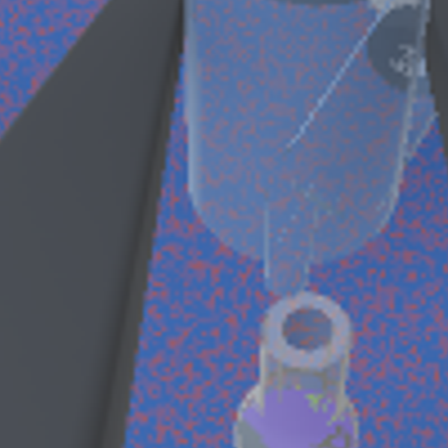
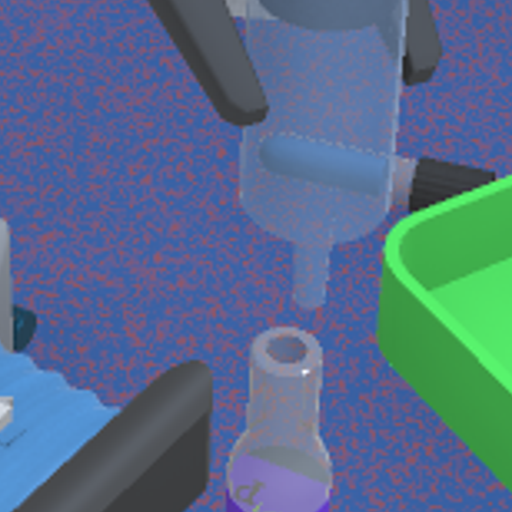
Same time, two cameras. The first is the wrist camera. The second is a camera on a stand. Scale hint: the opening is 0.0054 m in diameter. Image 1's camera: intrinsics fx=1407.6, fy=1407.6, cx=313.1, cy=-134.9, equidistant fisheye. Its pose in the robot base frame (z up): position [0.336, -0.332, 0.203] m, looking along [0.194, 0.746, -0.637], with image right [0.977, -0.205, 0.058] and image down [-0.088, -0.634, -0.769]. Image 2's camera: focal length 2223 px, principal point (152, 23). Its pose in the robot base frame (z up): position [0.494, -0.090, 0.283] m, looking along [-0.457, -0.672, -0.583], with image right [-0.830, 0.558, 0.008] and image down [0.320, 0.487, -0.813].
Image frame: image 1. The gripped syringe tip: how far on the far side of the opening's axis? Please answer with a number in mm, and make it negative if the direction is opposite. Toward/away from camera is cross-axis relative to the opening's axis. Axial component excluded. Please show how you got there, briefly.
Image 1: bottom at (285, 281), opening at (307, 328)
Image 2: bottom at (308, 298), opening at (286, 349)
Let g be the gap along the axis, d the offset away from image 1's camera, and s the offset to the right in image 1
s ≈ -2.6 mm
In image 1 it looks 4.6 mm out along the axis: 0.52 g + 0.85 d + 0.01 s = 4.6
In image 2 it looks 6.8 mm out along the axis: 0.72 g - 0.64 d - 0.27 s = 6.8
Solving: g = 8.6 mm, d = 0.2 mm
So: 0.2
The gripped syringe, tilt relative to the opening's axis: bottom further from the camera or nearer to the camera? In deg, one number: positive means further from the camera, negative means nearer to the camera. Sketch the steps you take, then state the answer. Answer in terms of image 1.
Bottom at (285, 281)
30 mm back along its center line: (300, 87)
If it were straight, that would be at (301, 83)
The difference has a component of 4.0 px nearer to the camera
At about 8.95 px/mm, that's 4.0 / 8.95 = 0.4 mm
Its upper end leans asin(0.4 / 30) = 1° that way, so its bottom points further from the camera
So: 1
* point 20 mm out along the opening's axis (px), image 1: (319, 217)
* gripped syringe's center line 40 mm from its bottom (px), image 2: (323, 51)
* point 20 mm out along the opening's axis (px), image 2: (293, 236)
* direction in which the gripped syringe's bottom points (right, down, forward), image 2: [0.00, 0.82, 0.57]
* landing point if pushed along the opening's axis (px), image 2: (305, 345)
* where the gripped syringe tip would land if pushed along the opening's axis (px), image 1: (282, 325)
